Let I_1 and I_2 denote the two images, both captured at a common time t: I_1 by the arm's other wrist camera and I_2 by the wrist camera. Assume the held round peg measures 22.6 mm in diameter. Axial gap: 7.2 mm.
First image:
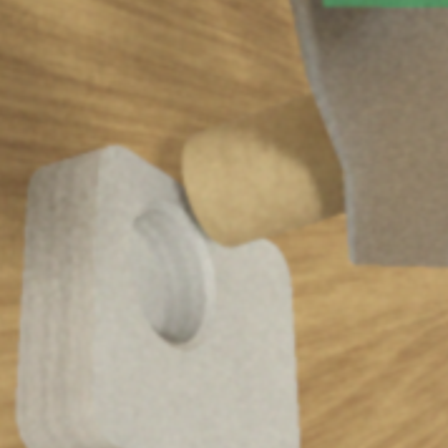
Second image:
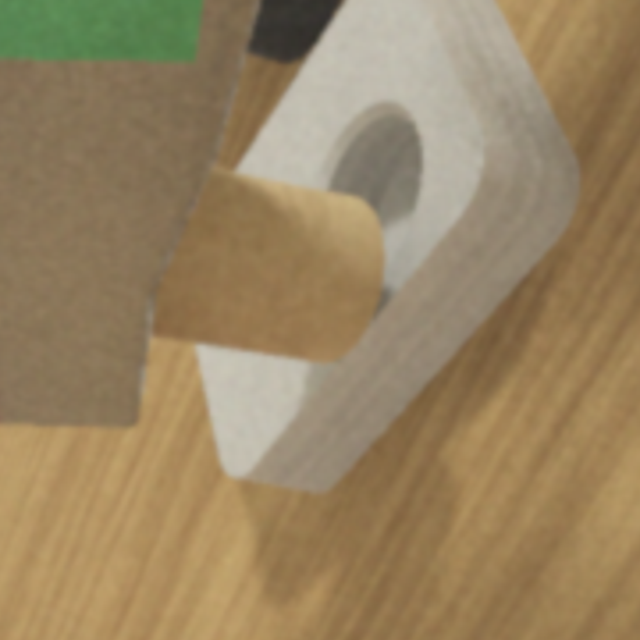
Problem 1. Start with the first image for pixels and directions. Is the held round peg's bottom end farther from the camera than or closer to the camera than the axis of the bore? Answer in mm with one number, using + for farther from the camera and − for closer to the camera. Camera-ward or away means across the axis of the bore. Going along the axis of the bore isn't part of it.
+9
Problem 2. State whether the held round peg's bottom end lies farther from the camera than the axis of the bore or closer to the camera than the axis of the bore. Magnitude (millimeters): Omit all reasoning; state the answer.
9 mm farther
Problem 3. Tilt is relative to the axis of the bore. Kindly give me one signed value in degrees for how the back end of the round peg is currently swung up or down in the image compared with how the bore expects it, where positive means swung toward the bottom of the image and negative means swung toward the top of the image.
-3°
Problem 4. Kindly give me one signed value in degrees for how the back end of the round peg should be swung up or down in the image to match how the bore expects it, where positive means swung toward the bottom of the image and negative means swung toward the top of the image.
+3°
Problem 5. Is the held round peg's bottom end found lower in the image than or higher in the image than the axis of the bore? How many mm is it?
13 mm higher
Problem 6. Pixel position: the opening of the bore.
(175, 274)
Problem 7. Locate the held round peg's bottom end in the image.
(214, 190)
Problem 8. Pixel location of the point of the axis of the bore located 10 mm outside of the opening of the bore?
(223, 263)
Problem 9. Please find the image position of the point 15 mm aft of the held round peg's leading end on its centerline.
(285, 167)
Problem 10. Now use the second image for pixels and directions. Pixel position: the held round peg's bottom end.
(333, 280)
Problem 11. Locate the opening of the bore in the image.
(360, 199)
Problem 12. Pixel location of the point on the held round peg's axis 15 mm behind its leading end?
(235, 262)
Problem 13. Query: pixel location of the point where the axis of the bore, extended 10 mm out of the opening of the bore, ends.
(299, 182)
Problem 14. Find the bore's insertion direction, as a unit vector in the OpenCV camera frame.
[0.93, 0.19, 0.31]
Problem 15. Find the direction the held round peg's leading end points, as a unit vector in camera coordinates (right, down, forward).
[0.93, 0.13, 0.35]
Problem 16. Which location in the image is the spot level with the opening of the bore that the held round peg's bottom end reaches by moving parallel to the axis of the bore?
(378, 291)
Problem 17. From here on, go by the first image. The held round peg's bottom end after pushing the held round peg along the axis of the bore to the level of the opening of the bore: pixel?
(182, 199)
